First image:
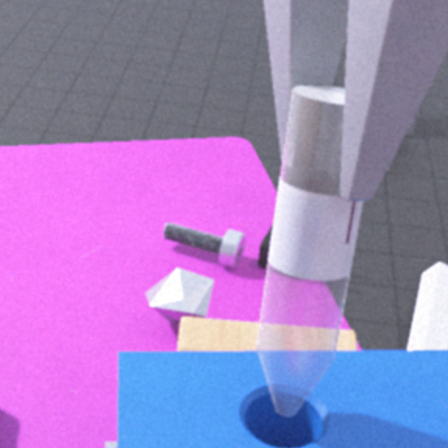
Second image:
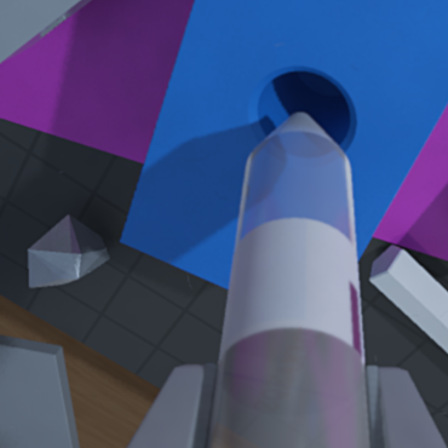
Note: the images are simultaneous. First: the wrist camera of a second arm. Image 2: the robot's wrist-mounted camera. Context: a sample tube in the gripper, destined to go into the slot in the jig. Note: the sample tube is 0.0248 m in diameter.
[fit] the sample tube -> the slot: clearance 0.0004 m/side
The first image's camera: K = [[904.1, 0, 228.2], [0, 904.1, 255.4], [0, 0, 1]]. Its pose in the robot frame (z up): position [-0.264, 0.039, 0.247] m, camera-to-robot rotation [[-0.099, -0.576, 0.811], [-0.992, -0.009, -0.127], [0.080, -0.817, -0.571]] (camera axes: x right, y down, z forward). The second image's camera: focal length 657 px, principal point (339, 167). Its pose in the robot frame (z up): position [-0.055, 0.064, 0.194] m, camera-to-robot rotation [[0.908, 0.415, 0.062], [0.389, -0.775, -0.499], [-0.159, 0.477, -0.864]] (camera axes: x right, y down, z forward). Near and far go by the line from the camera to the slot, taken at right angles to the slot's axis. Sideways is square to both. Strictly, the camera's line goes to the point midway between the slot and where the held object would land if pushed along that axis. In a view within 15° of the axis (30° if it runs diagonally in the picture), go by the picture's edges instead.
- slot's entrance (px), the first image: (284, 415)
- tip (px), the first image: (285, 411)
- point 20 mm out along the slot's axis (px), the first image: (291, 369)
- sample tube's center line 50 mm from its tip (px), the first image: (308, 269)
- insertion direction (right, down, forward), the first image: [-0.08, 0.82, 0.57]
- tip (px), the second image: (300, 122)
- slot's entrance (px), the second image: (301, 118)
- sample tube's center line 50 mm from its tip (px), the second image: (295, 258)
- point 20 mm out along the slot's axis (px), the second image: (284, 153)
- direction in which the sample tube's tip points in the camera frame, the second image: [-0.03, -0.61, 0.79]
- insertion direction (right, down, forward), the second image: [0.16, -0.48, 0.86]
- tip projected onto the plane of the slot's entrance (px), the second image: (301, 119)
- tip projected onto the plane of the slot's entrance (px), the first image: (285, 415)
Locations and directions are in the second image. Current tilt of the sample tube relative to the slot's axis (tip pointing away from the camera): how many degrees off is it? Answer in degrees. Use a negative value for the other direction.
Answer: -3
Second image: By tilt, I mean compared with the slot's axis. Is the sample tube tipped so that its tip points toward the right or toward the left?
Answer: Its tip points toward the left.
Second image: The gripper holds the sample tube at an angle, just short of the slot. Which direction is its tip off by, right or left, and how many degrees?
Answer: Left, 13 degrees
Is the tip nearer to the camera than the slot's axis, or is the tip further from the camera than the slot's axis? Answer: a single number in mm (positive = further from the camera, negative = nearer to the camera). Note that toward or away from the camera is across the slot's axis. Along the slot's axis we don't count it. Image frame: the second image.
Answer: 0.3
